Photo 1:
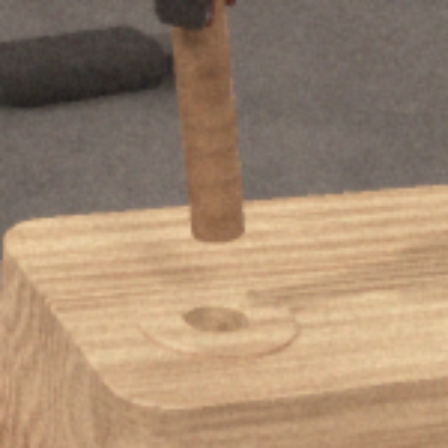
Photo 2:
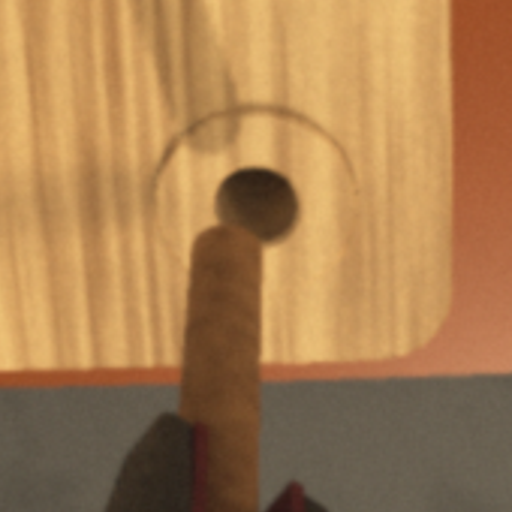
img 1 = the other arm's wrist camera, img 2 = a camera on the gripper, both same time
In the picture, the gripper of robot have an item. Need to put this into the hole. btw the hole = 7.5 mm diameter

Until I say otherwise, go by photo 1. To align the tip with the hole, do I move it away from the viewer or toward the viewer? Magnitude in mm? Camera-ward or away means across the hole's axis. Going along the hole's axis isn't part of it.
1.9 mm toward
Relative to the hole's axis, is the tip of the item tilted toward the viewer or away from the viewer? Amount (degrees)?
4° away
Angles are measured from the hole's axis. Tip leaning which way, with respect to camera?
Away from the camera.
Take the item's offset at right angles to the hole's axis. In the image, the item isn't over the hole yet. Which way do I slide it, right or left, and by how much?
Right, 0.7 mm
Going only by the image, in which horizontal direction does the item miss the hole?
Leftward
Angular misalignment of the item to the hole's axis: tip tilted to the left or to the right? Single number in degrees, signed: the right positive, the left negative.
9
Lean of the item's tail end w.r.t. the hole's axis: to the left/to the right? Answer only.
left
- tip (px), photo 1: (218, 231)
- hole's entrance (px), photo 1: (217, 316)
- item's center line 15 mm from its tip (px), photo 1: (207, 109)
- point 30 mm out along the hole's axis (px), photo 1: (238, 65)
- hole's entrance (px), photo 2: (255, 207)
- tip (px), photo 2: (226, 253)
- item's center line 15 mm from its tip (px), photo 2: (221, 370)
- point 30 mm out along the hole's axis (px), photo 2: (241, 378)
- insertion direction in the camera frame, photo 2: [-0.03, -0.41, 0.91]
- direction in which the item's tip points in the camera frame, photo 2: [-0.04, -0.57, 0.82]
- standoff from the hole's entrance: 9.6 mm
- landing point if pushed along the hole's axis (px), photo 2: (232, 206)
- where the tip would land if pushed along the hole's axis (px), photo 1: (212, 308)
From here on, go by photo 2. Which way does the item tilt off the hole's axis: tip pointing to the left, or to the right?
left
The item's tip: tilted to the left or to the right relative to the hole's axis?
left
